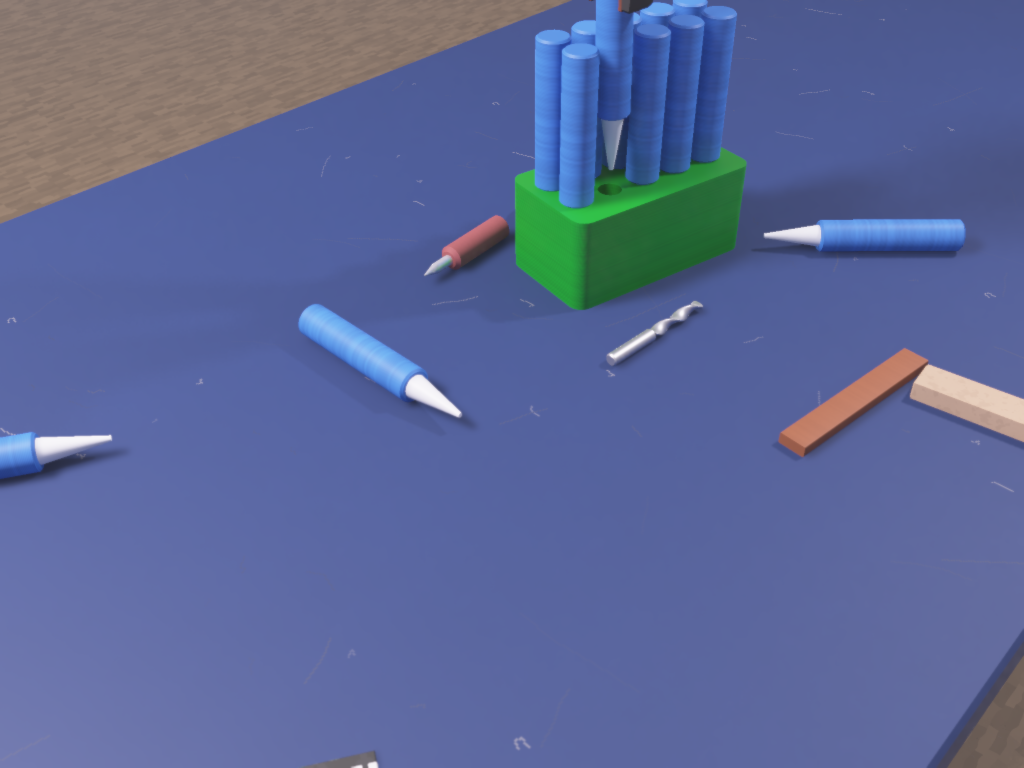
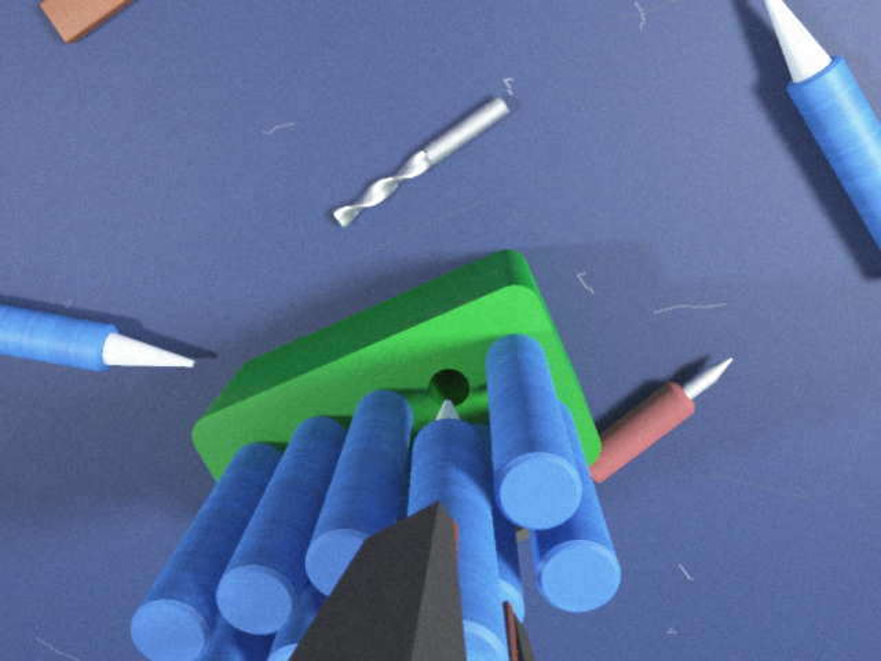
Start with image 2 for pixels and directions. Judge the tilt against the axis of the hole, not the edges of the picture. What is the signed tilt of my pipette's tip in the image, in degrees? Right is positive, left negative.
-1.7°
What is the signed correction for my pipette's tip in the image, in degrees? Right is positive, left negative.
1.7°
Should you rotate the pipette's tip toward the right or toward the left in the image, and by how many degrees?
Toward the right, 1.7°
